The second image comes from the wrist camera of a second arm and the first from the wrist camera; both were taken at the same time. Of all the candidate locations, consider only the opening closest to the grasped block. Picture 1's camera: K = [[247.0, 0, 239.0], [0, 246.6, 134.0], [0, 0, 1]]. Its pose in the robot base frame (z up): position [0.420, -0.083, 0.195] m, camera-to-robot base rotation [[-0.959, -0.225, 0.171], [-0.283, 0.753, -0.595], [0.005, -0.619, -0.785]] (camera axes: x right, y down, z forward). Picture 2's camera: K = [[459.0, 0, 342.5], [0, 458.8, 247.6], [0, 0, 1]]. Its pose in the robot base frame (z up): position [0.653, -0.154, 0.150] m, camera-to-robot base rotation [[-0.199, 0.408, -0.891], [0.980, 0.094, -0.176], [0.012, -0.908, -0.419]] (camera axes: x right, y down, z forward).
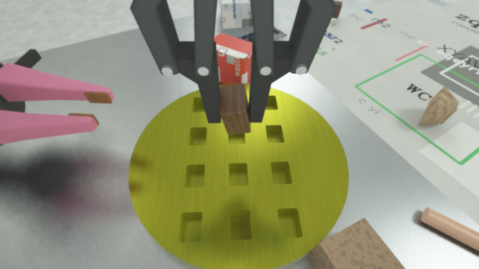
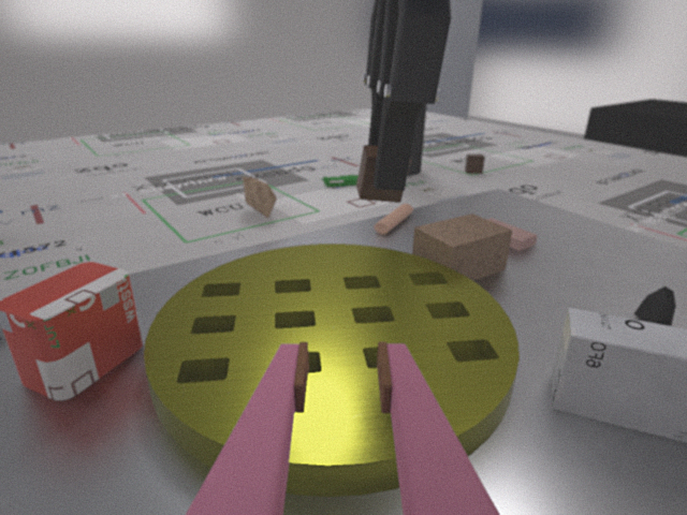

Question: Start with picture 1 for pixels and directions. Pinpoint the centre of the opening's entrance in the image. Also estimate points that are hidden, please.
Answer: [238, 174]

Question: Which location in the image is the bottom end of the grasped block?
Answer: [238, 120]

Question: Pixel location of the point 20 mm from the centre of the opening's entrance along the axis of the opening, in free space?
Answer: [238, 161]

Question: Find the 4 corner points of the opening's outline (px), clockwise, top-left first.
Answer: [228, 163], [246, 162], [248, 185], [229, 186]

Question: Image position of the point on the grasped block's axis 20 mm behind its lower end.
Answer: [232, 99]

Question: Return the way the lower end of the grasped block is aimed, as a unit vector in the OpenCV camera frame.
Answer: [0.16, 0.52, 0.84]

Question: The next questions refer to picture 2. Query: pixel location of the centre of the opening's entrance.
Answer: [372, 314]

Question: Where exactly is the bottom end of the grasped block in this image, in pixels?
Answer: [378, 194]

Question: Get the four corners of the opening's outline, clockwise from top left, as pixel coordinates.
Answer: [351, 307], [389, 305], [395, 321], [355, 323]

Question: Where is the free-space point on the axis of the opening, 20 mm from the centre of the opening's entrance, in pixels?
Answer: [374, 281]

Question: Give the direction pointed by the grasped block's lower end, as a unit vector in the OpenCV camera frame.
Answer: [-0.14, 0.82, 0.55]

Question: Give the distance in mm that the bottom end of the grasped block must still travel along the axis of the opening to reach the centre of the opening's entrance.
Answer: 66.5 mm

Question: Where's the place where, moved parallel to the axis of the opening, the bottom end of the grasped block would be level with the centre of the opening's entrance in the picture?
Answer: [372, 314]

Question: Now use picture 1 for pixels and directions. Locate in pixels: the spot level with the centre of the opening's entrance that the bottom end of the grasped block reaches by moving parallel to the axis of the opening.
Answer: [238, 174]

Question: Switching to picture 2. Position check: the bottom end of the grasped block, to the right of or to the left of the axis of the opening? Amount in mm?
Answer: 0.0 mm

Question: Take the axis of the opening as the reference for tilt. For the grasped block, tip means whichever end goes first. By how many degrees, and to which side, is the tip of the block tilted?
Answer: 8° to the left

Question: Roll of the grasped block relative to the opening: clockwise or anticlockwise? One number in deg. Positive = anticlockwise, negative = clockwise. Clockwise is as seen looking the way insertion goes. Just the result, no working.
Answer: -1

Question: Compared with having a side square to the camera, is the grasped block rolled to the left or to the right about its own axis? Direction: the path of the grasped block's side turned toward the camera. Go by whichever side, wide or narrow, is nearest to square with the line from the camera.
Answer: Right

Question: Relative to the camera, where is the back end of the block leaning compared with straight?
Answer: Toward the camera

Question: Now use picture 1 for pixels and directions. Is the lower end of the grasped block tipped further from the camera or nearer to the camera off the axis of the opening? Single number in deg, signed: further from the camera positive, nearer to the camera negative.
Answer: 7

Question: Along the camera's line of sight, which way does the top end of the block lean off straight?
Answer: Toward the camera
